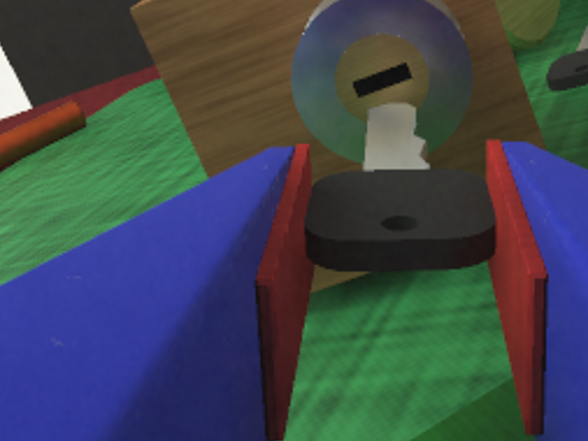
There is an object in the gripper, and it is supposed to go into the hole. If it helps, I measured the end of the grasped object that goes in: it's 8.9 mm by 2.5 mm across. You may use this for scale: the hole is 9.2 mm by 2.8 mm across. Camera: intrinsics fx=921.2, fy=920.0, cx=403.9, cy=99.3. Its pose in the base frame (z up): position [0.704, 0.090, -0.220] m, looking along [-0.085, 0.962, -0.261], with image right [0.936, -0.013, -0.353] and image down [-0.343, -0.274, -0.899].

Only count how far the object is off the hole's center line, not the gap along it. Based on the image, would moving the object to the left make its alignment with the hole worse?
No
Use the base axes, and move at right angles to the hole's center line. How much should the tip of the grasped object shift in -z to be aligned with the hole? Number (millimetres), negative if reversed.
-5.0
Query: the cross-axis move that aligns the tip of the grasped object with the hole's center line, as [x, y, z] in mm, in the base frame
[-0.8, 0.0, 5.0]
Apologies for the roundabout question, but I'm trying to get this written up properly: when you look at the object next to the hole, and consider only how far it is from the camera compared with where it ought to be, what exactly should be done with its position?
Move it closer to the camera
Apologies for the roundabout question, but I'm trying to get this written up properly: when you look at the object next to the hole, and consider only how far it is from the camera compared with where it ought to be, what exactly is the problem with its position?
It's too far from the camera
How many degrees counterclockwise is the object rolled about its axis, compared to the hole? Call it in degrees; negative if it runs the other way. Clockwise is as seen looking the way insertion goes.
-20
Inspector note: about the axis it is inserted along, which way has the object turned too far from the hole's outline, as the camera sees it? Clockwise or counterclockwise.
clockwise
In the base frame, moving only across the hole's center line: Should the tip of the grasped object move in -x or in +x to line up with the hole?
-x
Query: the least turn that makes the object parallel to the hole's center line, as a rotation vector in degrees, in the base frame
[0, 0, 0]
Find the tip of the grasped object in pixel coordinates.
[397, 110]
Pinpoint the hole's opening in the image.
[382, 80]
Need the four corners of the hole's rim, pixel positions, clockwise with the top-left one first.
[351, 82], [406, 61], [412, 78], [358, 98]
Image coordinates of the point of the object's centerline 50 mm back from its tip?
[400, 246]
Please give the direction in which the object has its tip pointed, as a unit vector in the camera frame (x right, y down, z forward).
[-0.01, -0.27, 0.96]
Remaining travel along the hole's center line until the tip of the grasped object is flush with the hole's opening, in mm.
Hard to tell when looking along the axis: about 0 to 12 mm. A side view would settle it.
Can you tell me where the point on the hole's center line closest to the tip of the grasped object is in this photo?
[381, 83]
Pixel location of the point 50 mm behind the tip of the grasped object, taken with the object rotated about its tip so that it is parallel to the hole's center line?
[400, 246]
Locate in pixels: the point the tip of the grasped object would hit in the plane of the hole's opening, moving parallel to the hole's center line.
[397, 106]
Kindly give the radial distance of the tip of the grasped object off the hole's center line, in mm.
5.0 mm
